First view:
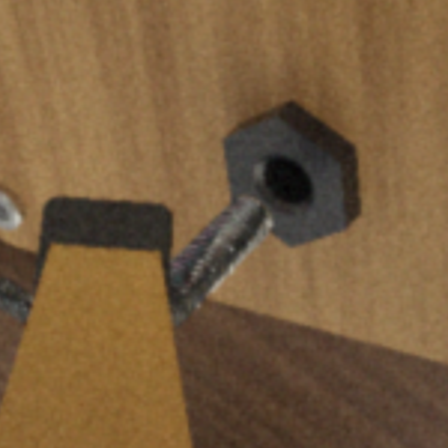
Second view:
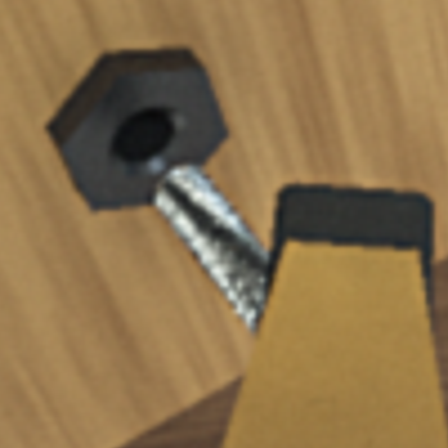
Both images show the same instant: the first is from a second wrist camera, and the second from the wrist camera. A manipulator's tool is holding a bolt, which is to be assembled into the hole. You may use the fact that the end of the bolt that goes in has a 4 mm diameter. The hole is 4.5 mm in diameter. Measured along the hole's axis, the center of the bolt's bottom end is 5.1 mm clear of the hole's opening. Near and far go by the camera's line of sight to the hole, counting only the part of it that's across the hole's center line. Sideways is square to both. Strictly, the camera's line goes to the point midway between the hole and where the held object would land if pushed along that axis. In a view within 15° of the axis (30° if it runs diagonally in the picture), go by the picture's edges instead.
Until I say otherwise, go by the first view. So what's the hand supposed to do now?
It's lined up and straight, so slide it straight in.
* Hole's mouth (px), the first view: (283, 184)
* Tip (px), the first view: (251, 216)
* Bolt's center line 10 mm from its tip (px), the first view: (181, 286)
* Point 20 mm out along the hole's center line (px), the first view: (147, 326)
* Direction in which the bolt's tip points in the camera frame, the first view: [0.58, -0.62, 0.53]
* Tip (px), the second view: (181, 189)
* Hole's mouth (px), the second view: (148, 141)
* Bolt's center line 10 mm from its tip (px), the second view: (254, 283)
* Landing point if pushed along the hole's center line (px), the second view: (148, 144)
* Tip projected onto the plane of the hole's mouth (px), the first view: (284, 182)

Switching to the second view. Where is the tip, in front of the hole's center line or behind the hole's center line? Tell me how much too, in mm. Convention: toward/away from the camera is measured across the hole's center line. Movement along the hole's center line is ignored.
0 mm
